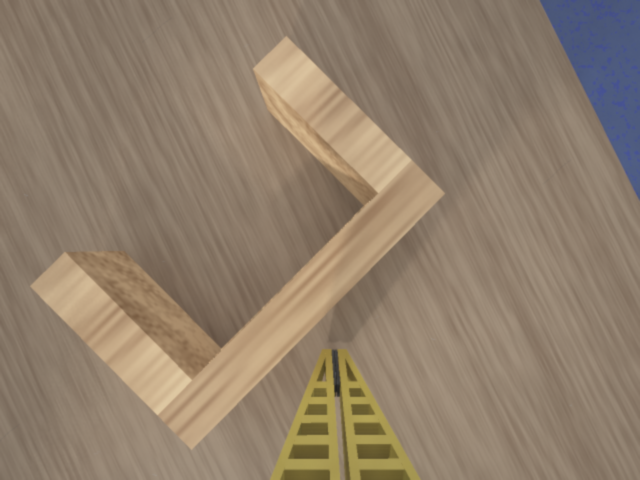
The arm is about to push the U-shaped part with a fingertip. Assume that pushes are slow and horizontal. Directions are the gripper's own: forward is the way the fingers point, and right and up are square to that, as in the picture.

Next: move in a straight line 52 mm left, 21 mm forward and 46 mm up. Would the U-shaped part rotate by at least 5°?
Yes.

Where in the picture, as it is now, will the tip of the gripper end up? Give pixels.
(227, 250)

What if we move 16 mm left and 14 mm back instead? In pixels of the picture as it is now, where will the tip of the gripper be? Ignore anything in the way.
(298, 379)
